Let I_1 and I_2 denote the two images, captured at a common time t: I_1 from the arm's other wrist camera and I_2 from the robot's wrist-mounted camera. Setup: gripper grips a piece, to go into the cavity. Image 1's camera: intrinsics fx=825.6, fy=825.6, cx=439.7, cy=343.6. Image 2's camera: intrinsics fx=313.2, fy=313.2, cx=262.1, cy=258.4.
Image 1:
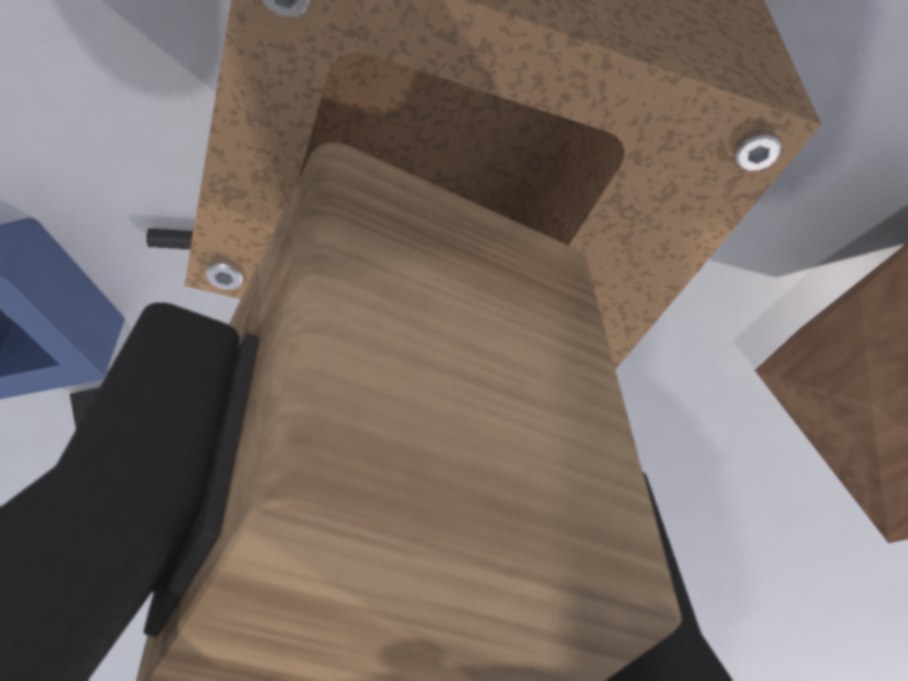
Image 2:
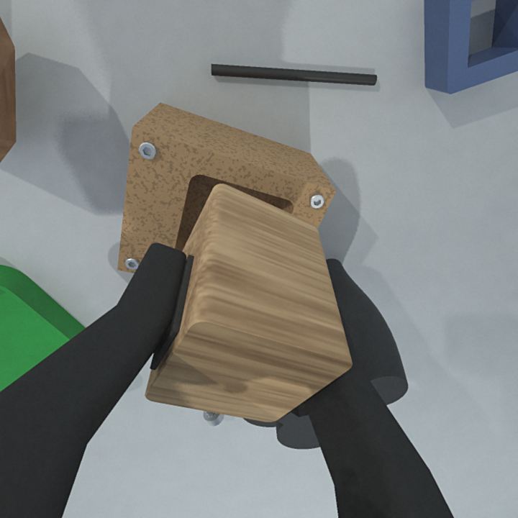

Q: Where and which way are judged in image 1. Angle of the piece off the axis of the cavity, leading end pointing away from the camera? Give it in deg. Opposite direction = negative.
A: 8
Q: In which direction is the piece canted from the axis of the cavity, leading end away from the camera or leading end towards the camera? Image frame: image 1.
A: away
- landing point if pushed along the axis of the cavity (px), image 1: (403, 229)
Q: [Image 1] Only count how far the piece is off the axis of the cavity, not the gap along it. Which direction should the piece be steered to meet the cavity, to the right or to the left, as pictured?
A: It should be steered to the right.
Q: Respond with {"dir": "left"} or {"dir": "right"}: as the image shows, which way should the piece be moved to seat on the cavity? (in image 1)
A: {"dir": "right"}
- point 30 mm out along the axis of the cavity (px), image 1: (433, 386)
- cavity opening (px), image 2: (231, 233)
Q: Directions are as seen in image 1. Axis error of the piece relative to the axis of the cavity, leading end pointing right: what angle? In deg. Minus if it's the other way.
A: -2
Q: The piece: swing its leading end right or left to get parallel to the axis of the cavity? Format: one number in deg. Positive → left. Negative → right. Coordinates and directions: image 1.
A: -2
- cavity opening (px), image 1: (439, 210)
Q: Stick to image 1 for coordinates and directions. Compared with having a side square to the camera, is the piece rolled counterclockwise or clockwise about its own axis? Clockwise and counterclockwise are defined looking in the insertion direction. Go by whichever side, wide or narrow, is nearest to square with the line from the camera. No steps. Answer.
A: clockwise
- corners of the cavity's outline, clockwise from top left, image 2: (191, 171), (296, 202), (262, 281), (171, 261)
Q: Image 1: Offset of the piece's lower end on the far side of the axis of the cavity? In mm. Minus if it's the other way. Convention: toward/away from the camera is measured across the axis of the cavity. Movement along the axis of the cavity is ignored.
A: 4
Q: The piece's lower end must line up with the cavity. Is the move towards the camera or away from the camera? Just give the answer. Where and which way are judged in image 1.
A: towards
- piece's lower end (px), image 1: (397, 306)
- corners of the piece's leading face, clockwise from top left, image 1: (321, 131), (596, 257), (452, 433), (214, 352)
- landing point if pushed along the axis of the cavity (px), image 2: (244, 224)
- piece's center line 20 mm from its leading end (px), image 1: (395, 423)
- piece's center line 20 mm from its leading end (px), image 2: (245, 289)
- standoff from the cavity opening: 15 mm
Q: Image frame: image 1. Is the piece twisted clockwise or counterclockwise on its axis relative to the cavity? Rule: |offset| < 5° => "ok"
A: clockwise
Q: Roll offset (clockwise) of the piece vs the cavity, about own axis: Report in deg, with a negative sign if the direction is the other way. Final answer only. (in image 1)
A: 9
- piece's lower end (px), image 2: (245, 245)
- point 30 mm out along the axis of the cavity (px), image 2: (231, 283)
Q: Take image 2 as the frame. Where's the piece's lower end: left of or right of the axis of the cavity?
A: right
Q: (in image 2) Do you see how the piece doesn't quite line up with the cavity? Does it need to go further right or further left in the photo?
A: It needs to go further left.
